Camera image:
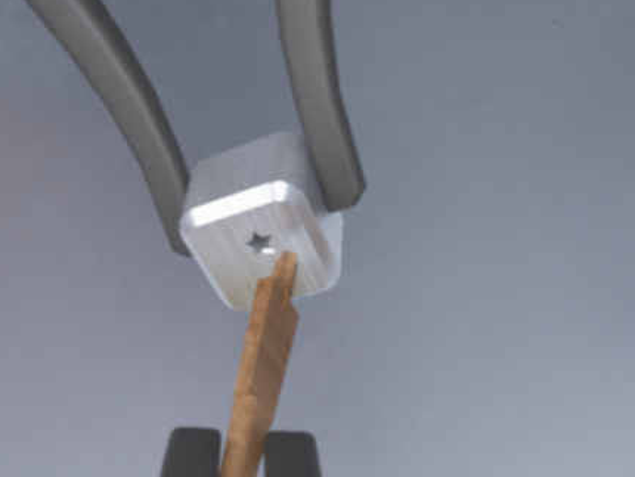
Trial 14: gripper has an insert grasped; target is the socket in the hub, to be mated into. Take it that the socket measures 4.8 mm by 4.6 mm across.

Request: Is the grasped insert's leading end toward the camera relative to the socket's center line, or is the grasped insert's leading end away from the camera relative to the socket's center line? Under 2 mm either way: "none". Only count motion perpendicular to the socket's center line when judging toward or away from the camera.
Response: none
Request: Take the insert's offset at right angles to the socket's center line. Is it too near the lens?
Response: Yes
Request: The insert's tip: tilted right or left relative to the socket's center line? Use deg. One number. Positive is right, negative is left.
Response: 5
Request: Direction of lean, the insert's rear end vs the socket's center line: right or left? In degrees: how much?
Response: left, 5°
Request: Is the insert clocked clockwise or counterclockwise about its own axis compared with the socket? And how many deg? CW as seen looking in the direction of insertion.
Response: counterclockwise, 1°
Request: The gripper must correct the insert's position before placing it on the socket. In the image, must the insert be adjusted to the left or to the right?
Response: To the left
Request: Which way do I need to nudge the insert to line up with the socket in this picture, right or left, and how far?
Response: Left, 5 mm
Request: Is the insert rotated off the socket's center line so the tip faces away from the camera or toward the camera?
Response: toward
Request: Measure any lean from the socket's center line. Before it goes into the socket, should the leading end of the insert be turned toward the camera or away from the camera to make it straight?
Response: away
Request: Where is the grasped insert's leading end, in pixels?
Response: (289, 255)
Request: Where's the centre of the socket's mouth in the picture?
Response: (259, 244)
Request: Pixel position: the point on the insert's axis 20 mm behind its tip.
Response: (267, 350)
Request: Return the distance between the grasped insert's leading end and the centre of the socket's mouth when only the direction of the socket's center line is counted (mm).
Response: 3 mm
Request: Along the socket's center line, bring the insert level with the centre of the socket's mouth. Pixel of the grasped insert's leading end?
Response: (290, 242)
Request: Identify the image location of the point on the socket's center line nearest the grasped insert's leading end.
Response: (257, 257)
